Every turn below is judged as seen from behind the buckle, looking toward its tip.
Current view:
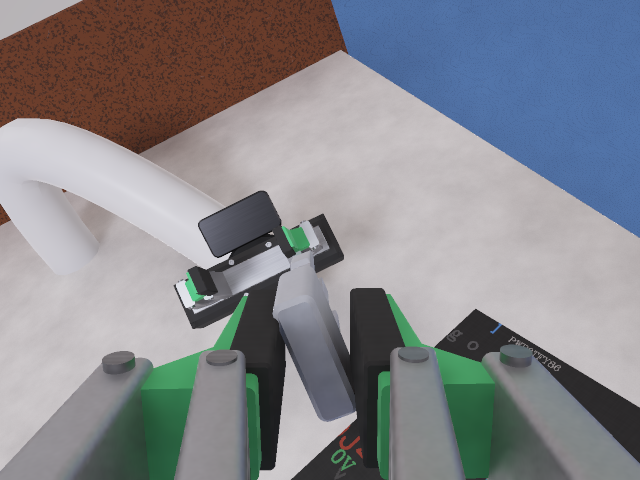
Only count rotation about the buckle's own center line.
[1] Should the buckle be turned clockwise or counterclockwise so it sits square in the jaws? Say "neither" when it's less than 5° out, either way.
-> Clockwise
